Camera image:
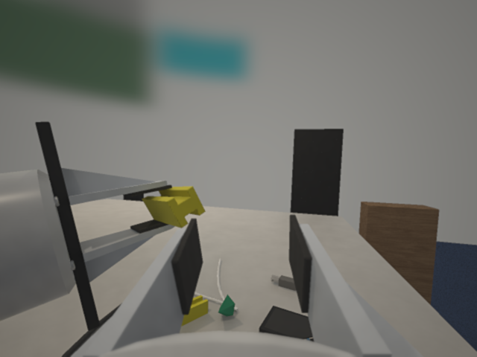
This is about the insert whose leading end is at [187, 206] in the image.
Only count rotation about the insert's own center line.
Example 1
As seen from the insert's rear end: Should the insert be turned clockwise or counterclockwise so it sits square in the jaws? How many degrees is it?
counterclockwise, 17°

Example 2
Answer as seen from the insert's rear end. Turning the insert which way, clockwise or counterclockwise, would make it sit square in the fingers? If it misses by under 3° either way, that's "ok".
counterclockwise

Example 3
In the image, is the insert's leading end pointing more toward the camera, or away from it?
toward
